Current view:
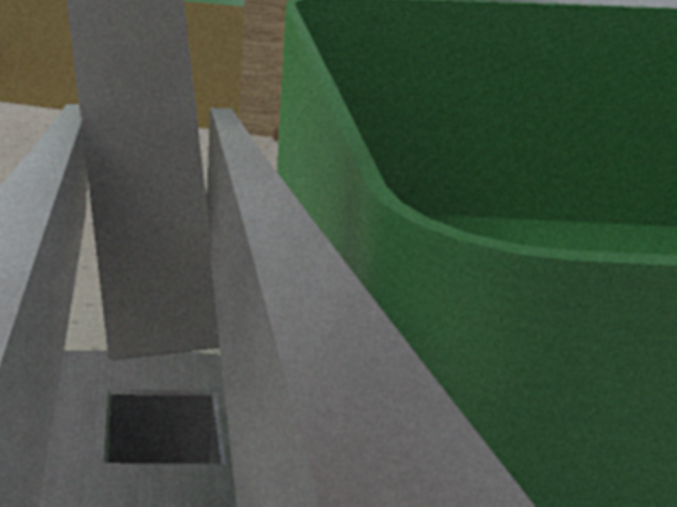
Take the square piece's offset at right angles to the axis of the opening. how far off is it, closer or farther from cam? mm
closer, 2 mm

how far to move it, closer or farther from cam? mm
farther, 2 mm

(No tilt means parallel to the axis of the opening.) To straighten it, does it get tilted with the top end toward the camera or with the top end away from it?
Top toward

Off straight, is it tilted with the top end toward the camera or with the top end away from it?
Top away

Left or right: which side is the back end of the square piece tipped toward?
Left
